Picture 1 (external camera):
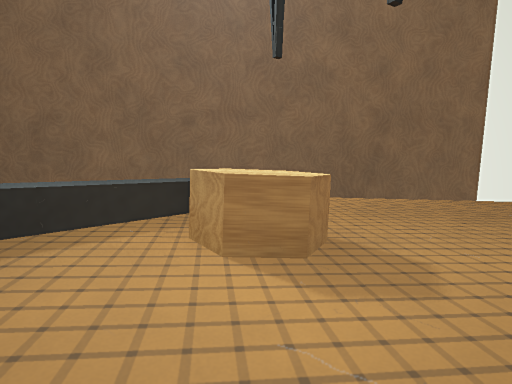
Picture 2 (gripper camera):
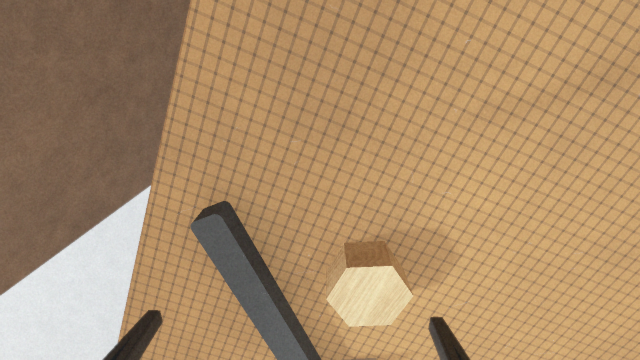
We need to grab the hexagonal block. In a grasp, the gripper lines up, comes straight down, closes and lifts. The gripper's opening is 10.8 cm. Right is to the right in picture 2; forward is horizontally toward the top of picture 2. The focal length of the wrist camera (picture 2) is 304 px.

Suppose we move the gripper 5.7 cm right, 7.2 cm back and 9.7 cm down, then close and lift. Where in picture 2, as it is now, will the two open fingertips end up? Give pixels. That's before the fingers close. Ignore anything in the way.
(312, 289) and (450, 292)

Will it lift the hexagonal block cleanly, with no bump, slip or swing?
Yes
